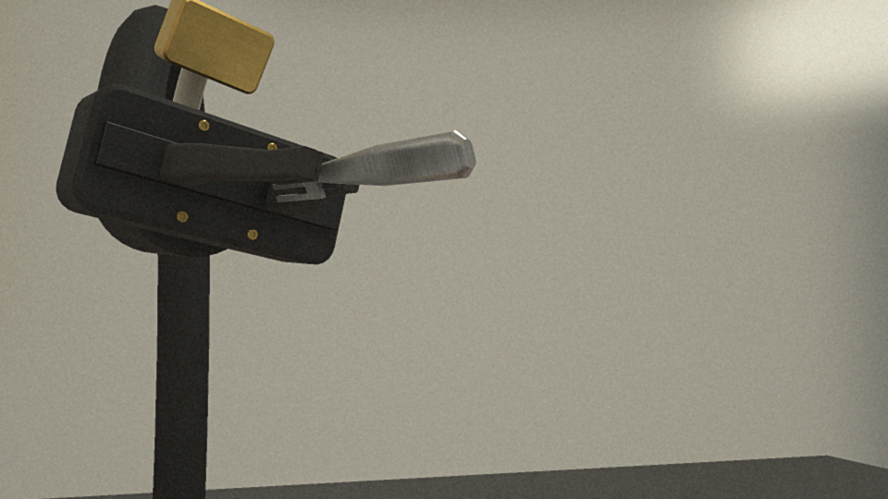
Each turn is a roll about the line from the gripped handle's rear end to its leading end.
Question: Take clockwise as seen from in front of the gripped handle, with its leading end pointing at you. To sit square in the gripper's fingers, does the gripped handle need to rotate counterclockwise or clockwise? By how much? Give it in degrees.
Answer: Clockwise, 32 deg
